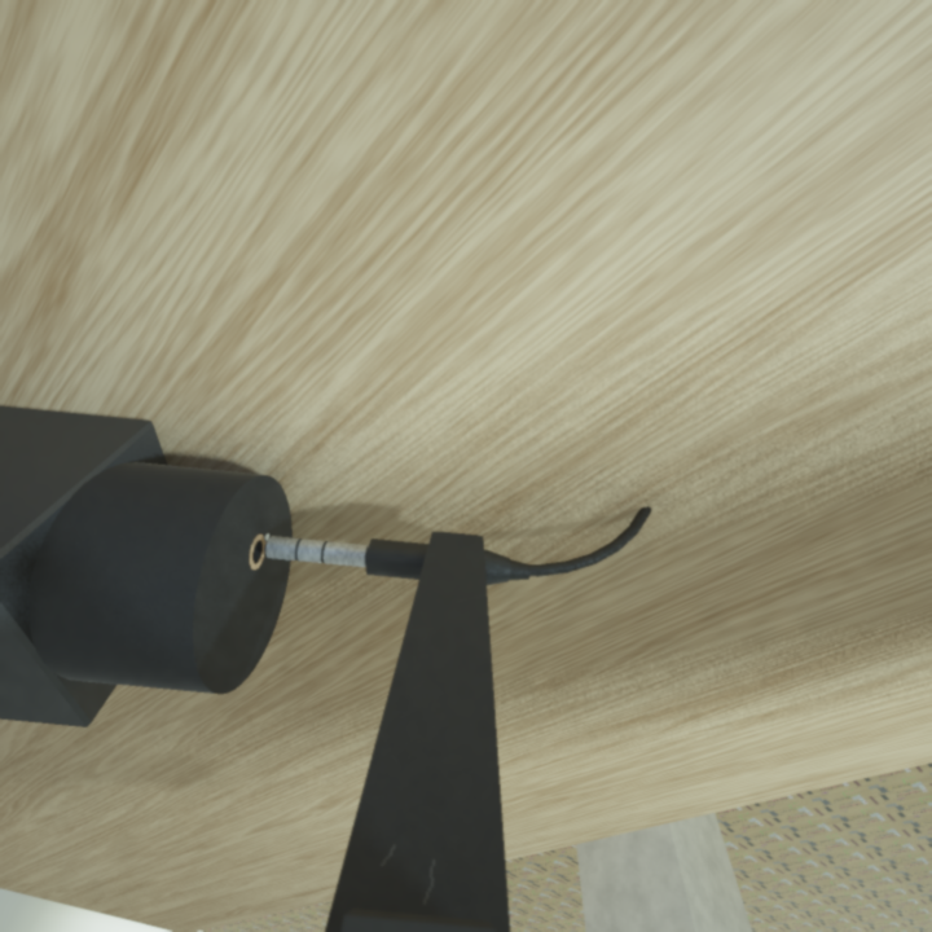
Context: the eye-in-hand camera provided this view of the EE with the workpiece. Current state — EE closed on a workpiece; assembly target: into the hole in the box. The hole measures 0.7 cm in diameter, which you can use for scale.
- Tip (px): (267, 546)
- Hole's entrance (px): (257, 551)
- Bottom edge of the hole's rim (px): (255, 564)
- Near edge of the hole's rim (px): (252, 551)
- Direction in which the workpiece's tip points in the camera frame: [-1.00, -0.10, 0.00]
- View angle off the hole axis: 68.0 deg
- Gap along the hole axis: 2.0 mm
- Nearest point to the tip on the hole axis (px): (264, 552)

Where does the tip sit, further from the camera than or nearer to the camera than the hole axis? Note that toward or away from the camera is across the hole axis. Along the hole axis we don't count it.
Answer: Further

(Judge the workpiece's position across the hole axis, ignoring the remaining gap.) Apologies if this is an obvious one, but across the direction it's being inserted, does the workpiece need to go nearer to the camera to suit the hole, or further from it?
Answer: nearer
